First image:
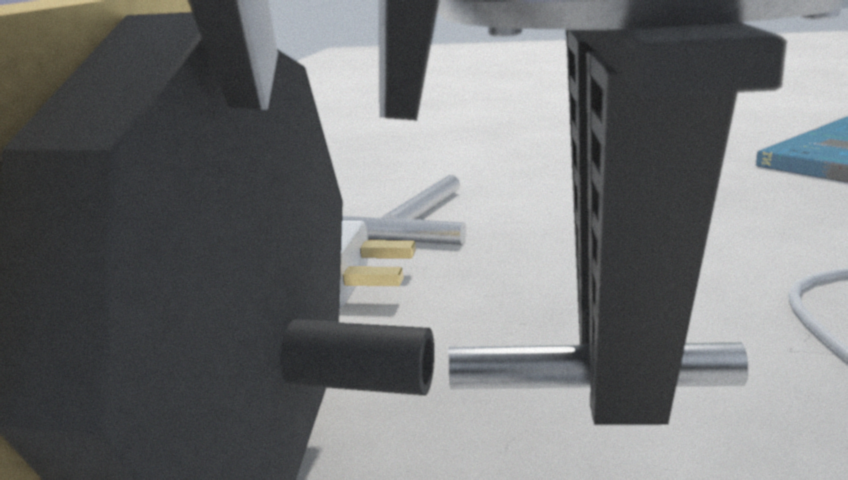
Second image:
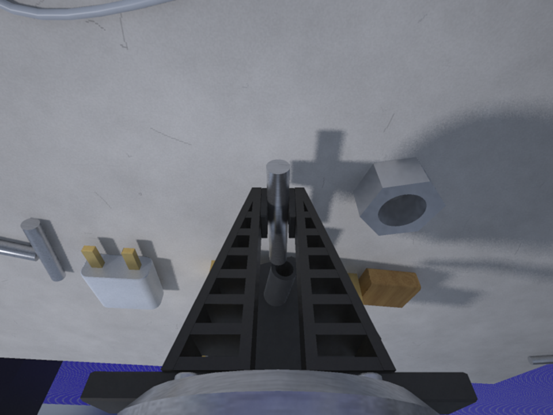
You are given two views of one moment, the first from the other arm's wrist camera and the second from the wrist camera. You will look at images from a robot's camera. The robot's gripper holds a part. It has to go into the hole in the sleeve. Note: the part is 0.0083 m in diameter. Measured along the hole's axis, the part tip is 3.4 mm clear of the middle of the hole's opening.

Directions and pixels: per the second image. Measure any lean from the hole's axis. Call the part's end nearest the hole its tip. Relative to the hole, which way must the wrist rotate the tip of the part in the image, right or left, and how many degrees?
Left, 9.2 degrees
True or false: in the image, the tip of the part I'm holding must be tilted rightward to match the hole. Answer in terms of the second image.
False
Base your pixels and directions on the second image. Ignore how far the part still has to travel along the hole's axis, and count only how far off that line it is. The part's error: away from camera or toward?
Away from the camera.
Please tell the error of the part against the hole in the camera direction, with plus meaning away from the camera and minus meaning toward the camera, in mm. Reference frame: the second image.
+2.2 mm
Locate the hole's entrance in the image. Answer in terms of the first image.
(427, 361)
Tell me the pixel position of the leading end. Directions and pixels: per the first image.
(449, 368)
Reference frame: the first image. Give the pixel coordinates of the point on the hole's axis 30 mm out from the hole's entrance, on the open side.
(589, 372)
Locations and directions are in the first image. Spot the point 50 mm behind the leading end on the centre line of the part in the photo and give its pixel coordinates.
(714, 364)
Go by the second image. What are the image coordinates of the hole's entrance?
(284, 268)
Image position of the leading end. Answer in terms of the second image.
(278, 257)
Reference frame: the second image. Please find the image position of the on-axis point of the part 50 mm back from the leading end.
(278, 177)
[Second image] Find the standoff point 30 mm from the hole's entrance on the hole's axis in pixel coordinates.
(297, 228)
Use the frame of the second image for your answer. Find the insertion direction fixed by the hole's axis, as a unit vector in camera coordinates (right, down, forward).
[-0.16, 0.69, 0.71]
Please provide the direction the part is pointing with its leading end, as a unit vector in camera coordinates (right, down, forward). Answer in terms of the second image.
[0.00, 0.70, 0.71]
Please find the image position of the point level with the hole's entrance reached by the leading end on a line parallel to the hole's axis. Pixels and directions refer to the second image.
(276, 261)
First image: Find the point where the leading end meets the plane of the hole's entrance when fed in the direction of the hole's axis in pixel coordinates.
(432, 366)
